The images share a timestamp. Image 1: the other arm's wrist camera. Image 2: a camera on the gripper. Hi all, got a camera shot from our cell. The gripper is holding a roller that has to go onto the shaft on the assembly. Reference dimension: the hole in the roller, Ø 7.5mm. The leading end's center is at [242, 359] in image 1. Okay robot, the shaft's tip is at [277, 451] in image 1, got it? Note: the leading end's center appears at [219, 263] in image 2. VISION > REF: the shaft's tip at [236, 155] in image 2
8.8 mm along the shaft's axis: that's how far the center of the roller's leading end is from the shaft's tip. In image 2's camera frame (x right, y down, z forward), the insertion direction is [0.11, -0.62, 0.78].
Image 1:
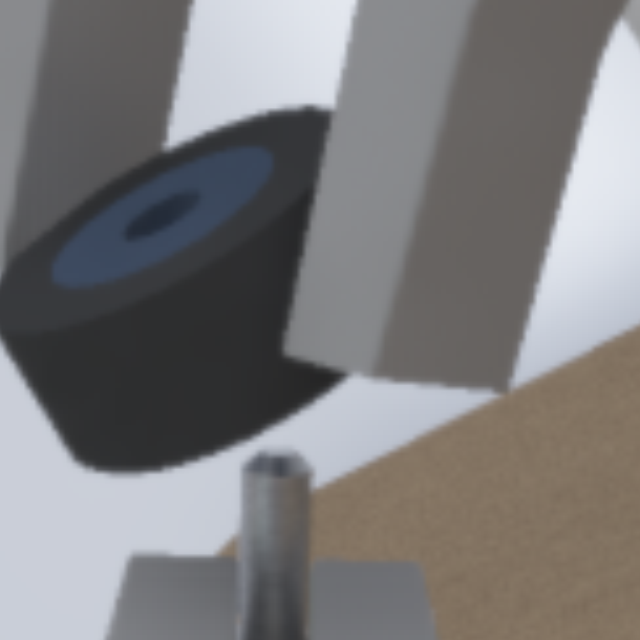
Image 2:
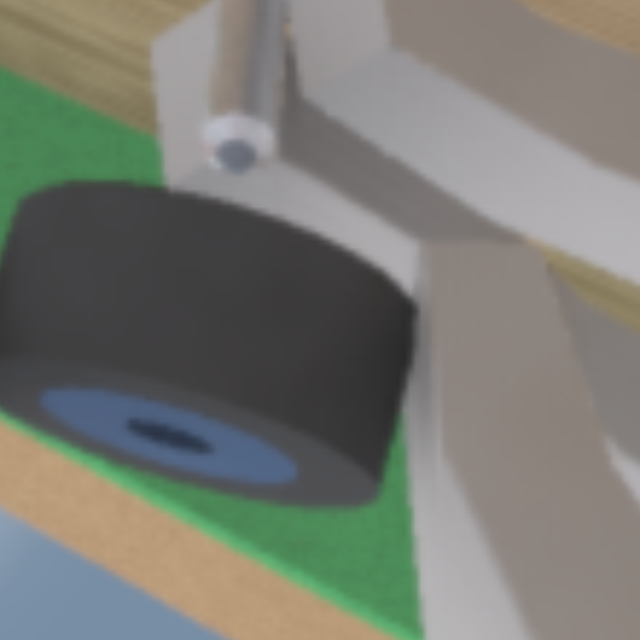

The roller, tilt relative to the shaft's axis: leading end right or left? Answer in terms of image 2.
right
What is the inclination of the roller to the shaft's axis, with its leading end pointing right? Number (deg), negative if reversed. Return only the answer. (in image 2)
8.7
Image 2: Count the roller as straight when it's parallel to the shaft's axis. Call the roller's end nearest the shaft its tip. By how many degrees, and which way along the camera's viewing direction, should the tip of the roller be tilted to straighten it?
30.7° away from the camera
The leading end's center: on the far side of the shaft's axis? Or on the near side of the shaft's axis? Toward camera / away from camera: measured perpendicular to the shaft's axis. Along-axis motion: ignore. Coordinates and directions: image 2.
far side
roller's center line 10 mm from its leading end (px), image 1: [188, 263]
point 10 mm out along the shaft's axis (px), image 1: [281, 341]
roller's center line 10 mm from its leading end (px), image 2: [185, 378]
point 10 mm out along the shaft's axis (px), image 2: [226, 235]
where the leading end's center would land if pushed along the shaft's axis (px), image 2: [228, 192]
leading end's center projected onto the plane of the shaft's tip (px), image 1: [240, 457]
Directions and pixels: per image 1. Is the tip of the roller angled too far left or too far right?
Too far right
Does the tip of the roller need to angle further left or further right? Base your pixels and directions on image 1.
Further left
